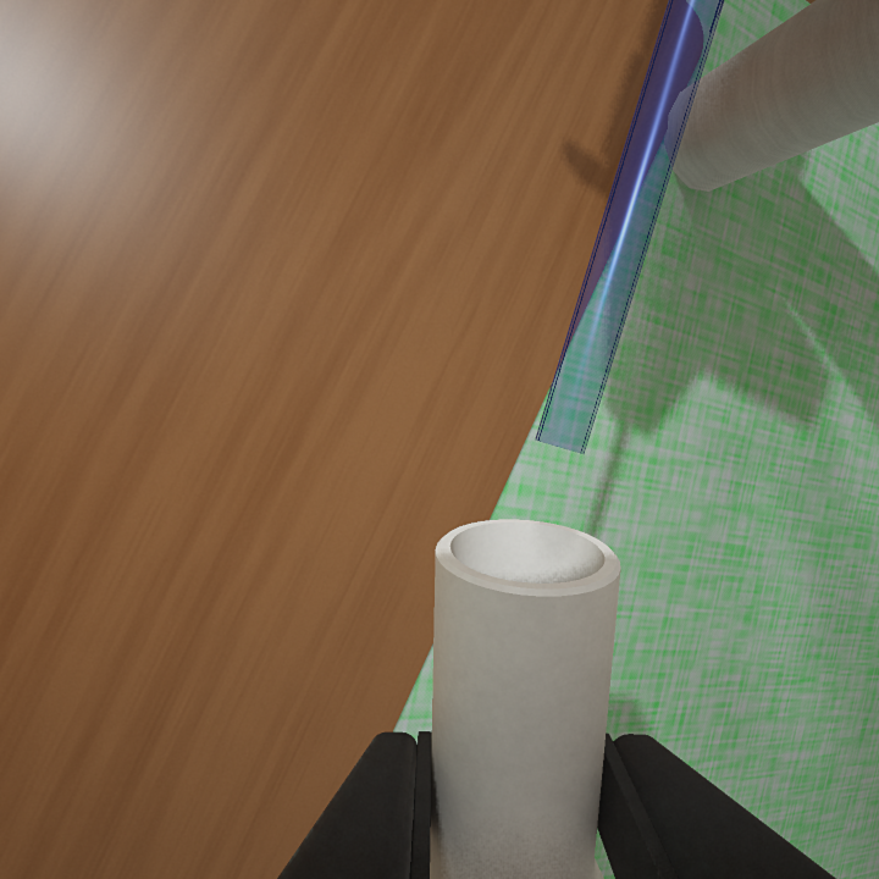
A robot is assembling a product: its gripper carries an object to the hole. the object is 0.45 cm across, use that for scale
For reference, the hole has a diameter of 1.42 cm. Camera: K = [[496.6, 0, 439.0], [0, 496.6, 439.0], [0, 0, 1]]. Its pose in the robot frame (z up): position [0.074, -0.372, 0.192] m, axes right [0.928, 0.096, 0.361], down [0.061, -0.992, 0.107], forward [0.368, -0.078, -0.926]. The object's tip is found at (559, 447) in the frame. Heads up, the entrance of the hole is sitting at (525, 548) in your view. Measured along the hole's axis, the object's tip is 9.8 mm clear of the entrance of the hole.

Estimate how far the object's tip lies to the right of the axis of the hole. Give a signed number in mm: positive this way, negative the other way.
+2.5
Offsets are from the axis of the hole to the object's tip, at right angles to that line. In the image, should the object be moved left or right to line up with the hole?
Left
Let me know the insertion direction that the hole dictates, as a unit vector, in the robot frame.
[0.11, -0.99, -0.07]
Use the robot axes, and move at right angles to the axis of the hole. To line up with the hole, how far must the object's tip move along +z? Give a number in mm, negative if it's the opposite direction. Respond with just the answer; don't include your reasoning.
-1.1
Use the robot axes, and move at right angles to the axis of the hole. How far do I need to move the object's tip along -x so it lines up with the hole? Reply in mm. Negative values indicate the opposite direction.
+2.2
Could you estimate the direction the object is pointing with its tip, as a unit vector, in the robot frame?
[-0.18, -0.98, -0.04]
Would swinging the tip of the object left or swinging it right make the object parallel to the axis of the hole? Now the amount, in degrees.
right, 13°
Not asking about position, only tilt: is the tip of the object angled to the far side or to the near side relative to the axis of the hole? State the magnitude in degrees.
near side, 10°
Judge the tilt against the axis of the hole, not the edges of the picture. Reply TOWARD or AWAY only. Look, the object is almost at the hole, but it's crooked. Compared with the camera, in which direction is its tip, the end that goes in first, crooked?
TOWARD
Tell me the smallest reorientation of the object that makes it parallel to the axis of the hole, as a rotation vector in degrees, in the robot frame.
[1, -1, 17]
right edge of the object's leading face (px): (584, 454)
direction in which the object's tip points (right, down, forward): [-0.28, 0.96, 0.05]
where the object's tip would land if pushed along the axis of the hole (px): (552, 550)
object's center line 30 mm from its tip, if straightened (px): (583, 73)
